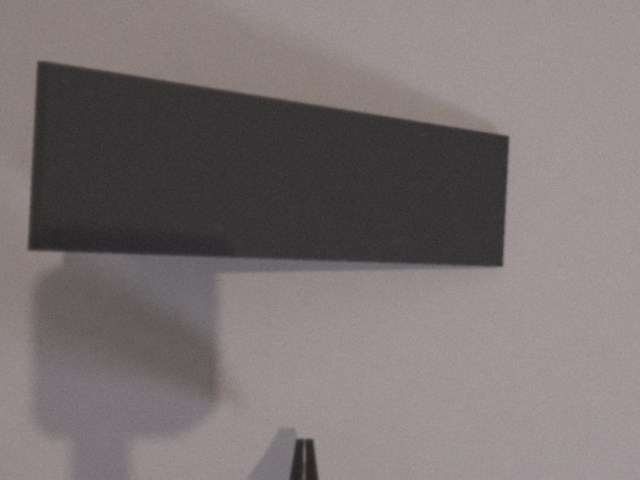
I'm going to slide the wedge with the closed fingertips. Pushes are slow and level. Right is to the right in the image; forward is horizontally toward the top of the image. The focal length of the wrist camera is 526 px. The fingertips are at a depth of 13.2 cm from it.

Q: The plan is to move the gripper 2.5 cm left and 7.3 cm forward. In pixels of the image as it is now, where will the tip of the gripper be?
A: (203, 162)

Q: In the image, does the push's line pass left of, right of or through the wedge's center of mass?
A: Left of it

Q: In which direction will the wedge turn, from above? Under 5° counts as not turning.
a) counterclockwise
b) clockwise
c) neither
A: b
